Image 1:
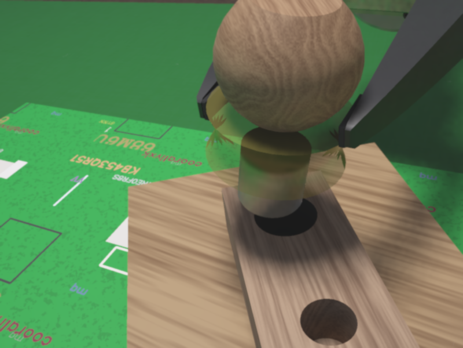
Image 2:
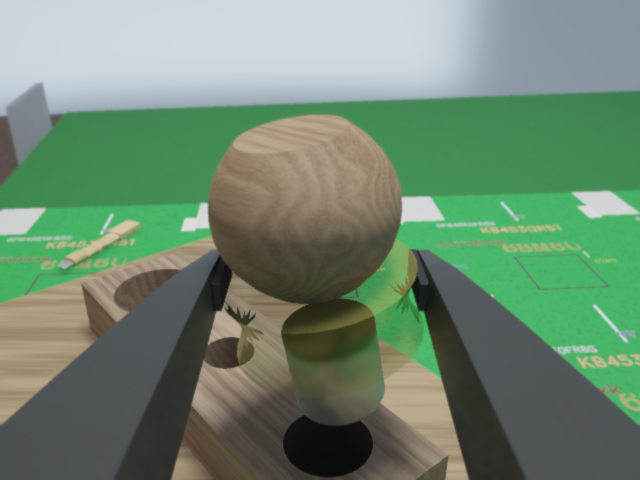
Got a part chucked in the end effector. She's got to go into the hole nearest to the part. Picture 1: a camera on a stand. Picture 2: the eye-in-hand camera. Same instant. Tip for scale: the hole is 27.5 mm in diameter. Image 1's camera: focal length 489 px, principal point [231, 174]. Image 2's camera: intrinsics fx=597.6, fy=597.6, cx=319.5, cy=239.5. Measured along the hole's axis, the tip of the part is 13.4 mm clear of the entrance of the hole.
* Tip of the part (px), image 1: [269, 195]
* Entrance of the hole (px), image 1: [285, 214]
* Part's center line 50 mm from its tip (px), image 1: [283, 90]
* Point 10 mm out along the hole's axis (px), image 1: [284, 196]
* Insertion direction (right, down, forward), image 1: [0.10, 0.81, 0.58]
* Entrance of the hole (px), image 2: [327, 441]
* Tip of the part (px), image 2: [341, 394]
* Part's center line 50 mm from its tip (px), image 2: [313, 250]
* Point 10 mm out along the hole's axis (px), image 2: [328, 416]
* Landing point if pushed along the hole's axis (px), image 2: [340, 428]
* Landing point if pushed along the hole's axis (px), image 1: [271, 220]
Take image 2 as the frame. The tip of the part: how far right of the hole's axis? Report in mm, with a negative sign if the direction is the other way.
3.8
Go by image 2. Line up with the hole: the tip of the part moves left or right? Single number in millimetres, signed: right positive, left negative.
-3.8
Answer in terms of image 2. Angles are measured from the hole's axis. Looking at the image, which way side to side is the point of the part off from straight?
Right
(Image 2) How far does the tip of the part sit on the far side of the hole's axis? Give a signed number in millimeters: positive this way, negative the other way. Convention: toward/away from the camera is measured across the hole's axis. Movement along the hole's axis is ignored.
5.8
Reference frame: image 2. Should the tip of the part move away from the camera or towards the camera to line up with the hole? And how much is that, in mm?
Towards, 5.8 mm
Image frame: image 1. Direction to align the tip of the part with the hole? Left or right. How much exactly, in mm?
Right, 6.2 mm
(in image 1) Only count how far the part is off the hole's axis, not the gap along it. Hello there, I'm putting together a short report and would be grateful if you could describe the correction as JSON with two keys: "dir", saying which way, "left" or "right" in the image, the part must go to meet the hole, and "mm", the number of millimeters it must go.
{"dir": "right", "mm": 6.2}
